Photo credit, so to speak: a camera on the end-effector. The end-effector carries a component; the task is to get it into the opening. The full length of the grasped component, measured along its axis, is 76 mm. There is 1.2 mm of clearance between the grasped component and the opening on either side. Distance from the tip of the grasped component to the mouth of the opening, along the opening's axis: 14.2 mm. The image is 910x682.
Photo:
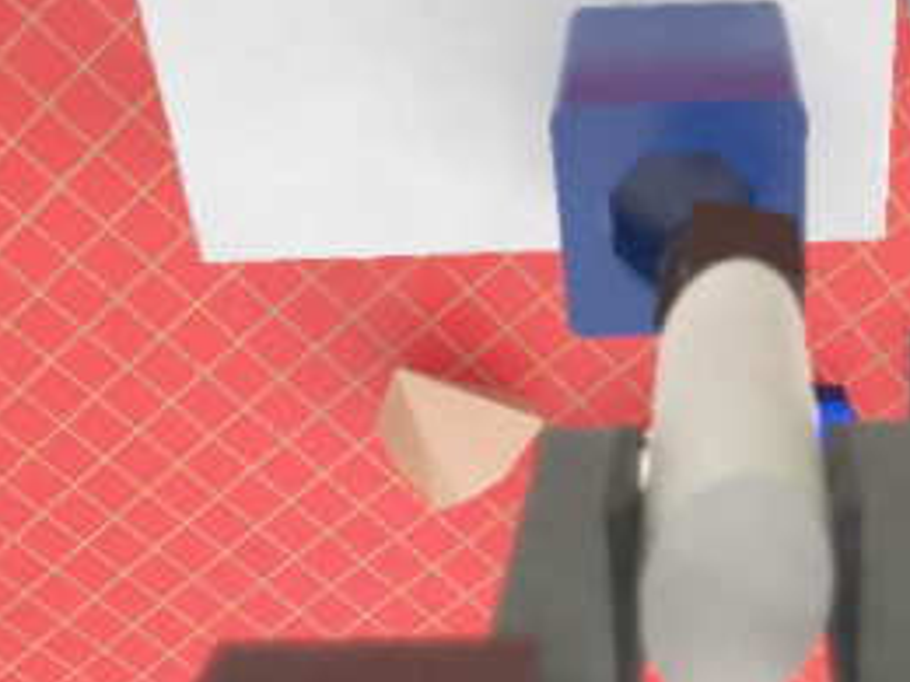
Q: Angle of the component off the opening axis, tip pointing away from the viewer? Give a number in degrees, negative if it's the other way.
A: 9
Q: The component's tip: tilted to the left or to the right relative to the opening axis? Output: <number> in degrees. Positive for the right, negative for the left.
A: 1
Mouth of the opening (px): x=682, y=224
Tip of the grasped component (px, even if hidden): x=728, y=269
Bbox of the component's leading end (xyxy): [662, 203, 794, 332]
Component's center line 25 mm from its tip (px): x=730, y=342
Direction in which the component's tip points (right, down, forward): [0.02, -0.46, 0.89]
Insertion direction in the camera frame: [-0.01, -0.59, 0.81]
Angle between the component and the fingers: 0°
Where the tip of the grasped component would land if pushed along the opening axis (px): x=724, y=218
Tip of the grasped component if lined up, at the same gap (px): x=683, y=275
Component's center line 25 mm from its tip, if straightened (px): x=737, y=377
